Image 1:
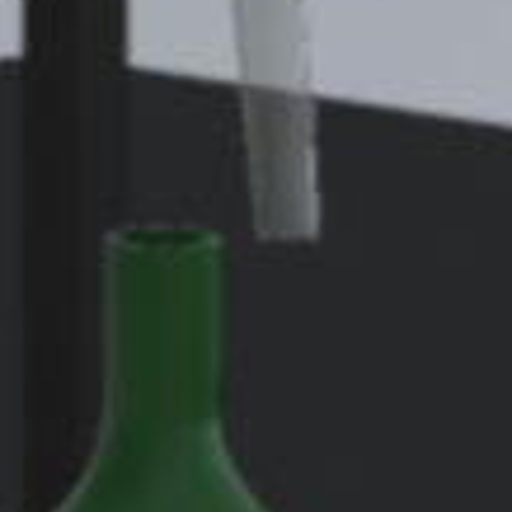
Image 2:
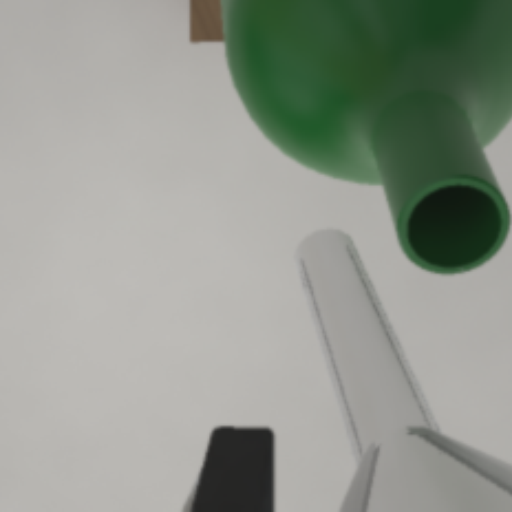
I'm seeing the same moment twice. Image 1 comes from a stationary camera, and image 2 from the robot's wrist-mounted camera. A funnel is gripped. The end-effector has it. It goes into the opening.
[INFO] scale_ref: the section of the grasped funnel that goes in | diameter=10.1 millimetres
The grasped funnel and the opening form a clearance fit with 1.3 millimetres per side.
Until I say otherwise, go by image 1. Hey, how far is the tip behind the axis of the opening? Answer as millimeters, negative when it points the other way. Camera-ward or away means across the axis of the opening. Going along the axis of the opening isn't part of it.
-4
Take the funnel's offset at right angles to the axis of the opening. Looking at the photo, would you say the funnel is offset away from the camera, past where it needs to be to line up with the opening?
No
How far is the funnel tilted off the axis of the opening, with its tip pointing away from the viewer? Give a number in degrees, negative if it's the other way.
-10
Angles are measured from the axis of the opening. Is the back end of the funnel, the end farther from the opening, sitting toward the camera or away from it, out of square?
Away from it
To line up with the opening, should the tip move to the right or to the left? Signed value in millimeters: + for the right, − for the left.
-17
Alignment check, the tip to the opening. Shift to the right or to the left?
left
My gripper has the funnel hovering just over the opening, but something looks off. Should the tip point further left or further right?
Further left.
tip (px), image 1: (288, 238)
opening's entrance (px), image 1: (161, 236)
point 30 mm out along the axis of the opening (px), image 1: (162, 21)
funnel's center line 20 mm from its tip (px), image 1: (276, 93)
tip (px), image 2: (324, 253)
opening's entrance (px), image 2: (454, 226)
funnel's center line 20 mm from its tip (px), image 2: (365, 362)
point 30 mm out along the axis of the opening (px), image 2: (506, 370)
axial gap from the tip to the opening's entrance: 1 mm
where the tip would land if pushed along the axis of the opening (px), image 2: (323, 249)
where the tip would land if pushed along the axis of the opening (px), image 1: (288, 244)
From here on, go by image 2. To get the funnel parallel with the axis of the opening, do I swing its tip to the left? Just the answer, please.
no
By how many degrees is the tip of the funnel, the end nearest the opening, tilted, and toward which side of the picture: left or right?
6° to the left
